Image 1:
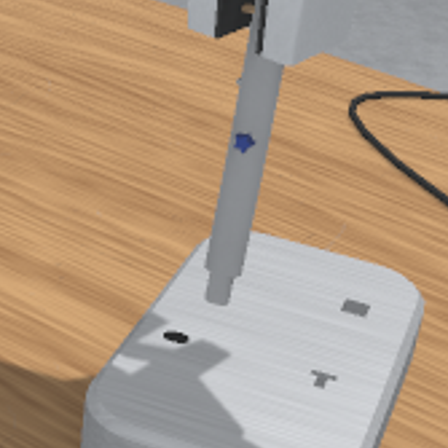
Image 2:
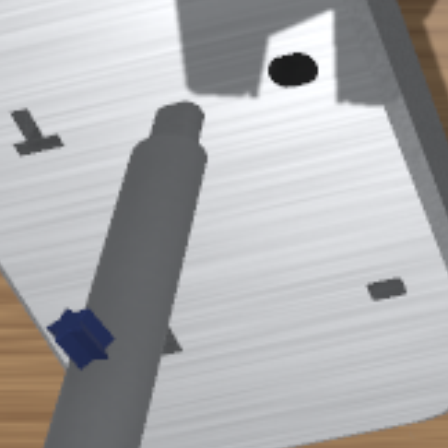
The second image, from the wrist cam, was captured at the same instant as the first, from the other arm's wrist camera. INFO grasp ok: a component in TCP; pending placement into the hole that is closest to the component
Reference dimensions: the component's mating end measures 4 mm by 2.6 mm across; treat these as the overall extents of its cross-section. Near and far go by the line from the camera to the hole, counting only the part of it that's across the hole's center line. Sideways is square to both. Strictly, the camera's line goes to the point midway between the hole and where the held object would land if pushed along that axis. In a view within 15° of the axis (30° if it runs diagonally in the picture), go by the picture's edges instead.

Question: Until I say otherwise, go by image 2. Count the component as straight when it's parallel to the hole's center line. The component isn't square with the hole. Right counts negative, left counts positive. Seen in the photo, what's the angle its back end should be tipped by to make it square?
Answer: 6°
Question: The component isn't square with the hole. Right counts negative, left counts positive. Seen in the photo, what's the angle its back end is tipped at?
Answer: -6°
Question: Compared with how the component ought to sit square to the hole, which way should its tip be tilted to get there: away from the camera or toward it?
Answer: Away from the camera
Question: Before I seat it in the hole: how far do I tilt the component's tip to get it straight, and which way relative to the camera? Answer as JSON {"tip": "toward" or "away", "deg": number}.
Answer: {"tip": "away", "deg": 8}
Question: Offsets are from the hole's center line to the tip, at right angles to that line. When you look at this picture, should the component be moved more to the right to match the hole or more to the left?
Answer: right
